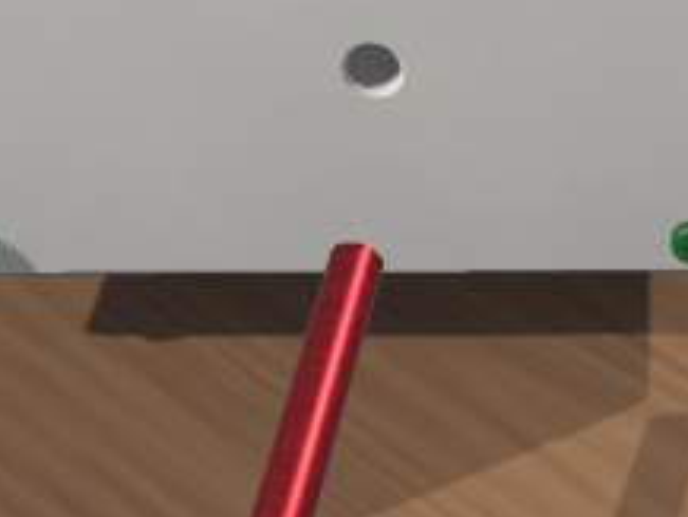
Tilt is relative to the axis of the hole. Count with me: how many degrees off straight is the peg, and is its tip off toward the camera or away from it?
11 degrees, toward the camera.

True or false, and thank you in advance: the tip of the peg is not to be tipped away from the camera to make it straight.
False

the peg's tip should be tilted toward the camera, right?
no

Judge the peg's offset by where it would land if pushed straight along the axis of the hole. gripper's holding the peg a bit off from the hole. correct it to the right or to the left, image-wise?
to the left

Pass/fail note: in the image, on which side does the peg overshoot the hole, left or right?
Right

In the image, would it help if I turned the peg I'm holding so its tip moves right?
No

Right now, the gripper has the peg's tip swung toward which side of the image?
Right

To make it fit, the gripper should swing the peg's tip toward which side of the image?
Left

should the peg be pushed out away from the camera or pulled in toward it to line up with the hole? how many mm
pulled in toward the camera, 6.8 mm

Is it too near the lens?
No

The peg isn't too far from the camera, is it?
Yes, it is.
